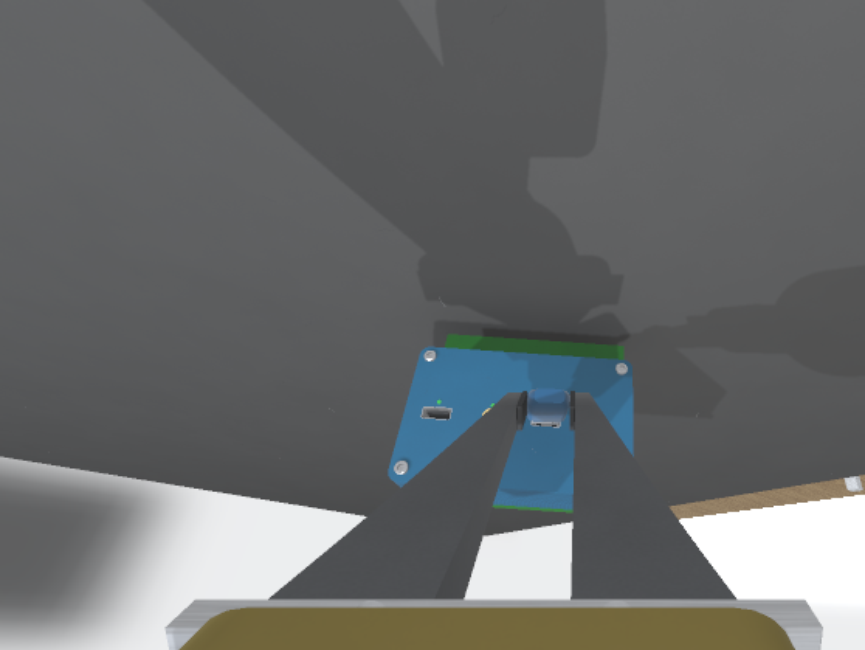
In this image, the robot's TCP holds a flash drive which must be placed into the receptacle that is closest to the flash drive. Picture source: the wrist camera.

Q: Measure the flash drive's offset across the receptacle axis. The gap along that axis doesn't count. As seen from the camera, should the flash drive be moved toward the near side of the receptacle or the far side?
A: far
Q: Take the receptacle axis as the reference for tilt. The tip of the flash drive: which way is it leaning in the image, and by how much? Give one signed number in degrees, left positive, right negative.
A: 3°
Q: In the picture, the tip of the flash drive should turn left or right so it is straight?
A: right
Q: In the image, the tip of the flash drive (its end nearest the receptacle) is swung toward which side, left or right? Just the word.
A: left
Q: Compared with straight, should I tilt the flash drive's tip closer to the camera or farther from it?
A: Closer to the camera.
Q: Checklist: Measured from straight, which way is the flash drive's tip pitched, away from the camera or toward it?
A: The tip is pitched 10° away from the camera.
